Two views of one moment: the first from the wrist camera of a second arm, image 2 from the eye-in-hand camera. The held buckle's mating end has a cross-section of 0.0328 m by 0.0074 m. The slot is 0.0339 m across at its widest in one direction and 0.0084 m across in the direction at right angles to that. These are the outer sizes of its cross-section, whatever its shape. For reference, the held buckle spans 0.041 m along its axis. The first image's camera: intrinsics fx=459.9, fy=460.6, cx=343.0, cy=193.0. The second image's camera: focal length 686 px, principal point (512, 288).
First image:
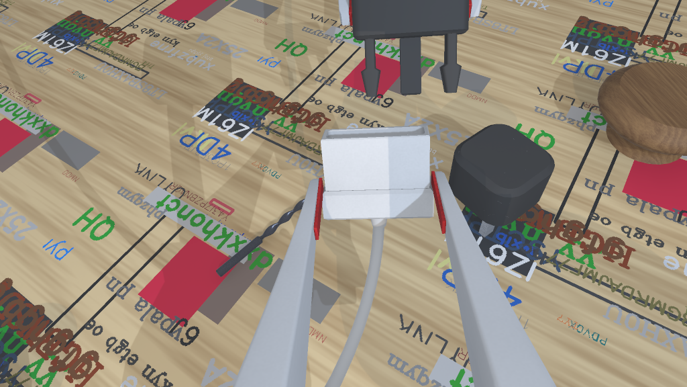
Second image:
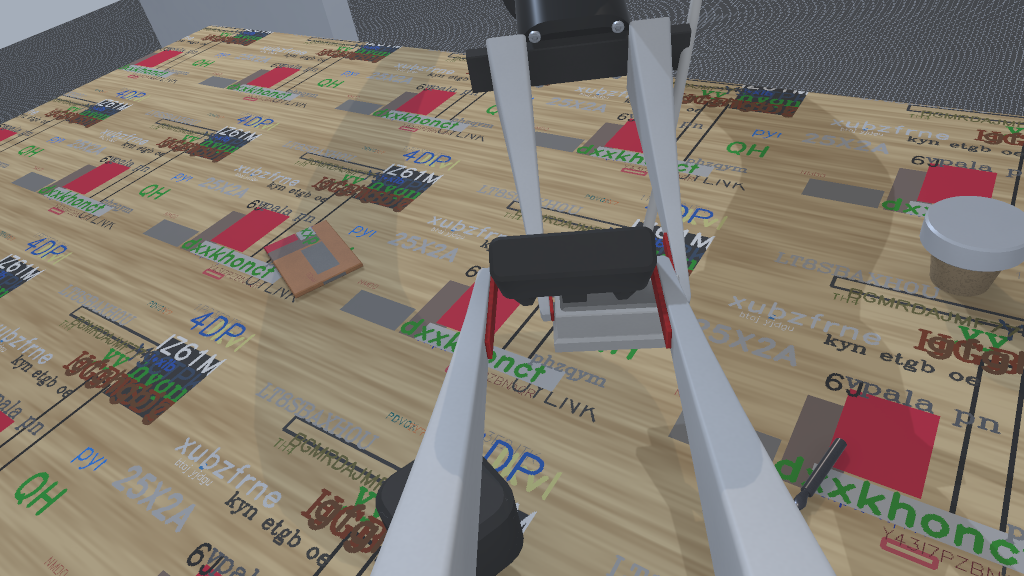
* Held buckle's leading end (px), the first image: (410, 94)
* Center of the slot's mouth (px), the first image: (375, 132)
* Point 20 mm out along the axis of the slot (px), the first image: (372, 74)
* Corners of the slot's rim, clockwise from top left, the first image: (328, 130), (423, 126), (425, 134), (325, 138)
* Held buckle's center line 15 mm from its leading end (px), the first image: (410, 47)
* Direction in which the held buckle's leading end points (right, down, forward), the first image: [0.06, 0.96, 0.26]
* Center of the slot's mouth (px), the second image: (617, 295)
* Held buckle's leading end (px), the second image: (574, 289)
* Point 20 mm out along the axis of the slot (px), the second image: (620, 267)
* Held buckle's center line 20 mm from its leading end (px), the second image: (573, 273)
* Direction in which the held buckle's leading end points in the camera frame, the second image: [0.10, 0.20, 0.97]
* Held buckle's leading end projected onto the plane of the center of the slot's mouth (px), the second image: (574, 305)
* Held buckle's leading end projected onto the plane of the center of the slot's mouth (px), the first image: (411, 128)
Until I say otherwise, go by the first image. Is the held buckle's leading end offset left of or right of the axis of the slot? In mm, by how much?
12.5 mm right
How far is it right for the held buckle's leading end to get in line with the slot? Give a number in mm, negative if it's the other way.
-12.5
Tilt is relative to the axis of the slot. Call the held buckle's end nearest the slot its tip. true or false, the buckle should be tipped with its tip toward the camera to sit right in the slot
false
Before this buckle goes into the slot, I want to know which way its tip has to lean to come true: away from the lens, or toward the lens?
Away from the lens
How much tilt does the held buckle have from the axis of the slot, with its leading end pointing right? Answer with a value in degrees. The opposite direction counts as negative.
0
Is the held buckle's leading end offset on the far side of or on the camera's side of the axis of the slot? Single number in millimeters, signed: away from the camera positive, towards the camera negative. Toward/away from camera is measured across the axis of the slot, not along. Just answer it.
+2.3
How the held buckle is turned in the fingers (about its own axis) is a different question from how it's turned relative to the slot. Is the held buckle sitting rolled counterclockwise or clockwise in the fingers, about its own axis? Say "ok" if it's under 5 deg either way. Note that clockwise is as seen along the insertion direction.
ok
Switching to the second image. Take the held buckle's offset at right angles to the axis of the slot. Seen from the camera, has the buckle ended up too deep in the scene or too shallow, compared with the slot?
Too shallow
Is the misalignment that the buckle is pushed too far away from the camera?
No
